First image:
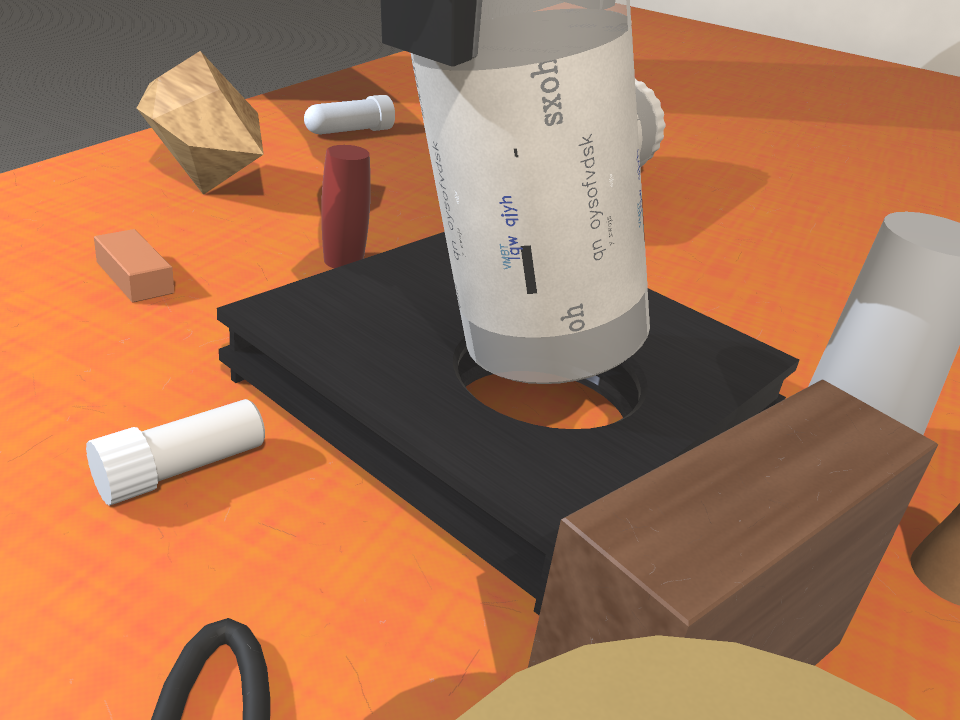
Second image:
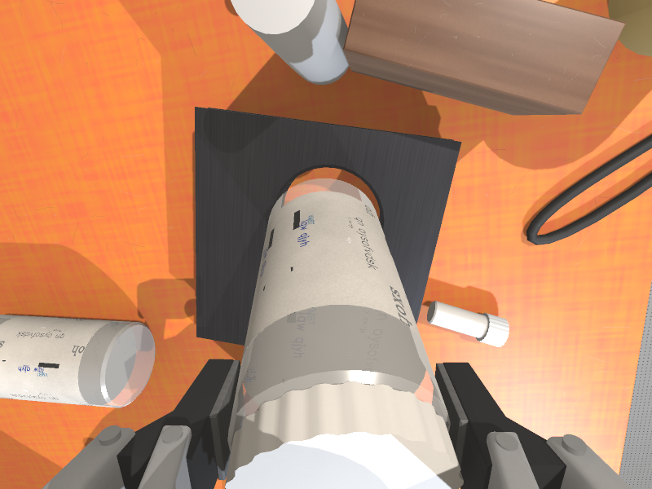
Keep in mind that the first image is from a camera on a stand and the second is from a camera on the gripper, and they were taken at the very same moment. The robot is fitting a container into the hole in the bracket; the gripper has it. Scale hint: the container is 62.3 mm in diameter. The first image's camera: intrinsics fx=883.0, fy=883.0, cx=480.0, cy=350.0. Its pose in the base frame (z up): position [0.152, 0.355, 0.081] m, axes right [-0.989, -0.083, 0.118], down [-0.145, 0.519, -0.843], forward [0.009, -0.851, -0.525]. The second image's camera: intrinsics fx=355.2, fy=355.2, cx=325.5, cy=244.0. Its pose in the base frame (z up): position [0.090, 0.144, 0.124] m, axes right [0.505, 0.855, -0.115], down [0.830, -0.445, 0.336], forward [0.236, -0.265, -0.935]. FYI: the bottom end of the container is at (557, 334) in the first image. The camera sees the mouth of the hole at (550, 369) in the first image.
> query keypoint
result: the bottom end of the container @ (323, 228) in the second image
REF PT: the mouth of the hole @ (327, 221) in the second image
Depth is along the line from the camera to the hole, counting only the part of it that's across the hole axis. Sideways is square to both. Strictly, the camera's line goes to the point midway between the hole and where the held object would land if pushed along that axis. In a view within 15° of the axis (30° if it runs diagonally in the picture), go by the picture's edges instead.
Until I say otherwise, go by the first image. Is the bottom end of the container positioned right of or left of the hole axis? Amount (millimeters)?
0 mm

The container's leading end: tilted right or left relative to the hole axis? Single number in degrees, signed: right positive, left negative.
15

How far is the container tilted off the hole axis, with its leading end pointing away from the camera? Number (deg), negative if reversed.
3

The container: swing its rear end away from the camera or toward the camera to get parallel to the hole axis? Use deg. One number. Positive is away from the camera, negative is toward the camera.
3
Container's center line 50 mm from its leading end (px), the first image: (540, 198)
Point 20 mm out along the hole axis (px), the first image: (559, 319)
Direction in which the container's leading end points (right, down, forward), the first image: [0.15, 0.84, 0.52]
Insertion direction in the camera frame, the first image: [-0.12, 0.84, 0.53]
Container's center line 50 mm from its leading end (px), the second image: (327, 282)
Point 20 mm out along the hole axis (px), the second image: (323, 231)
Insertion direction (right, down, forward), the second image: [0.12, -0.34, 0.93]
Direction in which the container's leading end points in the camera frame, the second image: [-0.04, -0.53, 0.84]
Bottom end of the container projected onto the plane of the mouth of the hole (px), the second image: (326, 221)
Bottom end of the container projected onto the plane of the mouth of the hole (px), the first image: (551, 368)

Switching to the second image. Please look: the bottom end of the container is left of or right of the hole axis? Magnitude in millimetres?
Left, 1 mm
